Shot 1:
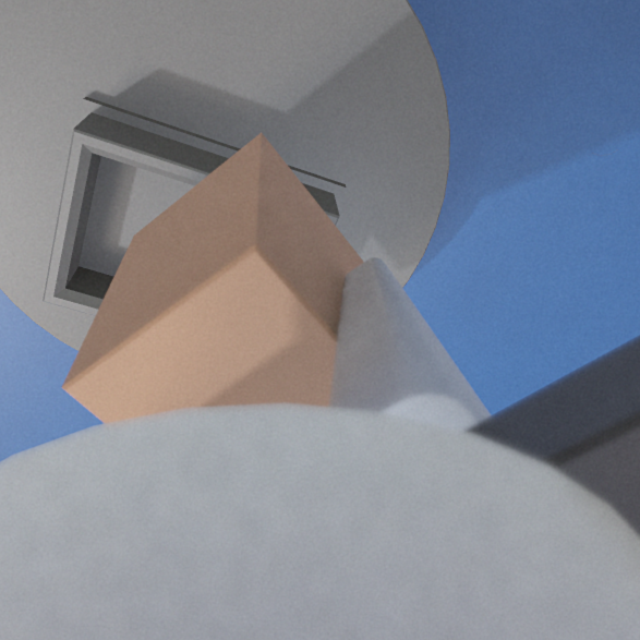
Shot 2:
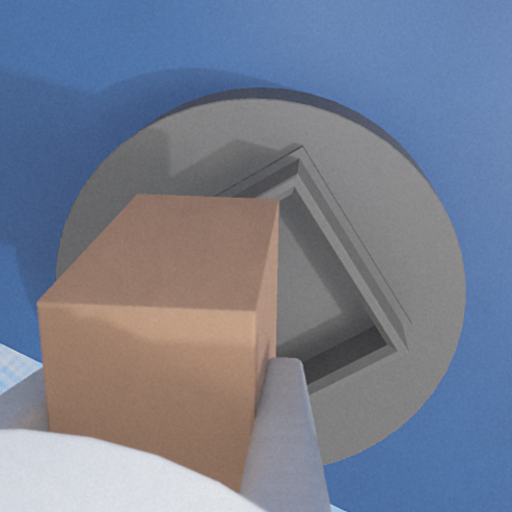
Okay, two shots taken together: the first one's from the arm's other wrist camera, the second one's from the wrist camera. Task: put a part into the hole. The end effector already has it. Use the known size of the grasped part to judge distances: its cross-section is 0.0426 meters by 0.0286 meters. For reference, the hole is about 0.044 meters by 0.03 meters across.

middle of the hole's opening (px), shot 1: [185, 261]
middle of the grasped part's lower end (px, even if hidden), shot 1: [273, 274]
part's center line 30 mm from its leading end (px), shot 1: [274, 370]
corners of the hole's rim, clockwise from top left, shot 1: [89, 155], [314, 228], [265, 350], [62, 292]
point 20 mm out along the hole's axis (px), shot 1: [171, 311]
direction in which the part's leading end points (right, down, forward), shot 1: [0.00, -0.51, 0.86]
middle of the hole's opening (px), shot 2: [285, 304]
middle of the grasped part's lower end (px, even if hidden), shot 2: [209, 291]
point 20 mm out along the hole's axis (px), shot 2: [279, 354]
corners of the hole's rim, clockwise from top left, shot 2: [180, 259], [291, 196], [388, 348], [280, 402]
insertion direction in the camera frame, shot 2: [0.03, -0.25, 0.97]
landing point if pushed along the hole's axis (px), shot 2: [218, 267]
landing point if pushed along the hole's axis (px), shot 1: [273, 247]

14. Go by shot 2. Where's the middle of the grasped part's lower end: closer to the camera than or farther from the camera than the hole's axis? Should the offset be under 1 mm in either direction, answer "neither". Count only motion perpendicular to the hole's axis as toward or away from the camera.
closer

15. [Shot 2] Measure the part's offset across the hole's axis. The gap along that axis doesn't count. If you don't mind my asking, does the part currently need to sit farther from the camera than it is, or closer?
farther

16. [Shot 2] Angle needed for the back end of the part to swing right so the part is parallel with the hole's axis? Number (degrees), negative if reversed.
0

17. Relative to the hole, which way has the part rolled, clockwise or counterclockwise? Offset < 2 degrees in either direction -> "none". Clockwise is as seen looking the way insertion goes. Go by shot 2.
clockwise

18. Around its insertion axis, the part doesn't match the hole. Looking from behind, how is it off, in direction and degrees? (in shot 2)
Clockwise by 33°

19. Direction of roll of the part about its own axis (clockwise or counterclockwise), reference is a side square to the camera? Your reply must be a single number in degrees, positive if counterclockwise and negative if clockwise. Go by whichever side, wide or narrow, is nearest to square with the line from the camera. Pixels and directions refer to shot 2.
+19
